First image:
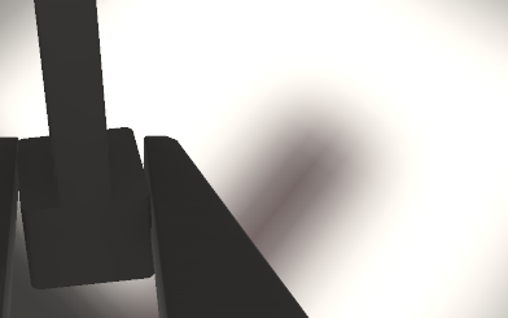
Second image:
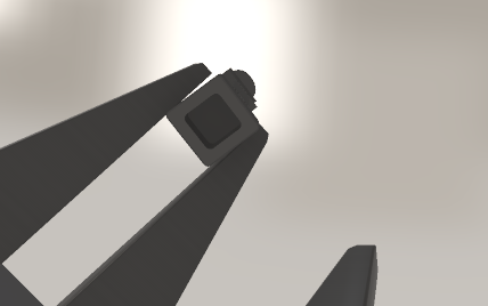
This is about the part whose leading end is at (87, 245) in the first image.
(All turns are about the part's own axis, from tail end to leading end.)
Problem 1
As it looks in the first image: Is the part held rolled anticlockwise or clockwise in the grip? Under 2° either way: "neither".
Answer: anticlockwise
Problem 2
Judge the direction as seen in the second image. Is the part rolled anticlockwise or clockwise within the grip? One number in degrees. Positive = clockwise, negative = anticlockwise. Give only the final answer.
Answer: +5
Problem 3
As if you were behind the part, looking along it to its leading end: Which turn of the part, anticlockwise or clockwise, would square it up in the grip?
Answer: clockwise
